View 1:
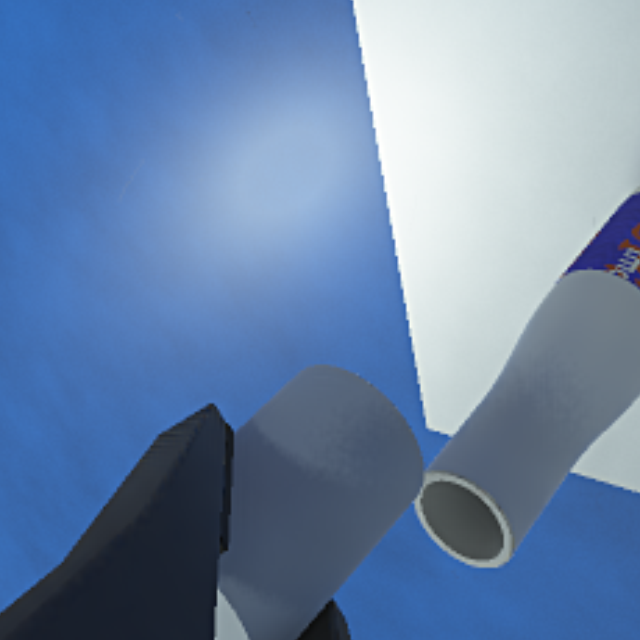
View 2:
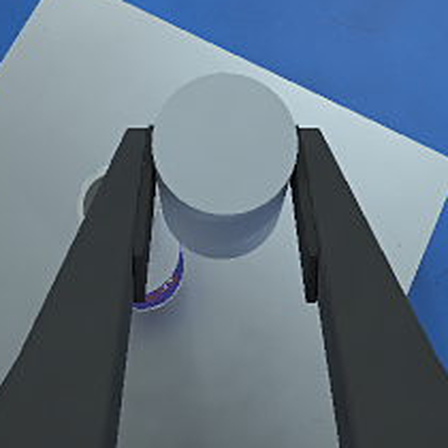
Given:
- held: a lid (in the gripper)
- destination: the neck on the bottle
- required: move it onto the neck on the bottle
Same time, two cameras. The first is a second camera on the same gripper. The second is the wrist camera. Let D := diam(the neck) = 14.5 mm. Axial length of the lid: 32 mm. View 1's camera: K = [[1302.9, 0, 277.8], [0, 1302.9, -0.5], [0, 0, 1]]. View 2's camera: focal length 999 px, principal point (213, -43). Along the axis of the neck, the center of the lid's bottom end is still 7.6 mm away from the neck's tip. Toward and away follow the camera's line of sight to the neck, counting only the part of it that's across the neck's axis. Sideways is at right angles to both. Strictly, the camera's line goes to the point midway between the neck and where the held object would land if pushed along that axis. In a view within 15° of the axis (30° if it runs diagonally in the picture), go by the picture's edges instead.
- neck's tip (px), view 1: (461, 520)
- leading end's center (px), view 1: (355, 435)
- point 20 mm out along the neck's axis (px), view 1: (376, 634)
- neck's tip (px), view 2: (117, 205)
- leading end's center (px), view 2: (221, 197)
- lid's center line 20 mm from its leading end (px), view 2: (223, 164)
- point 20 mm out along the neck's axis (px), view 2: (105, 179)
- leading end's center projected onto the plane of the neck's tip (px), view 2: (220, 206)
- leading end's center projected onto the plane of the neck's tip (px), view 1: (388, 398)
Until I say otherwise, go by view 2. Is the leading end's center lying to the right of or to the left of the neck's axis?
right
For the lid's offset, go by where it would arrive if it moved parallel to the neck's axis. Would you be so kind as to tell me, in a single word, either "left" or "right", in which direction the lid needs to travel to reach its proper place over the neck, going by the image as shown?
left
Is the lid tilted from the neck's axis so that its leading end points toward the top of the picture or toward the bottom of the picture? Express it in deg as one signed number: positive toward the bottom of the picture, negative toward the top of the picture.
+2
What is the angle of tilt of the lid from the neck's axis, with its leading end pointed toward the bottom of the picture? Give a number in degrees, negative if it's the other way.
+2
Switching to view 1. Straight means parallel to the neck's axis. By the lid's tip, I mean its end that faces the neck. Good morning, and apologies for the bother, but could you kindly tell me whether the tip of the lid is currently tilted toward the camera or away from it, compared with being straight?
Toward
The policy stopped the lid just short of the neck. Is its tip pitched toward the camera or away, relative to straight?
Its tip is pitched toward the camera.
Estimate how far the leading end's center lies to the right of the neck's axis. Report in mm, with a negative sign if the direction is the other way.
-16
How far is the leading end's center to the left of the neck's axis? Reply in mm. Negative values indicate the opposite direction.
+16
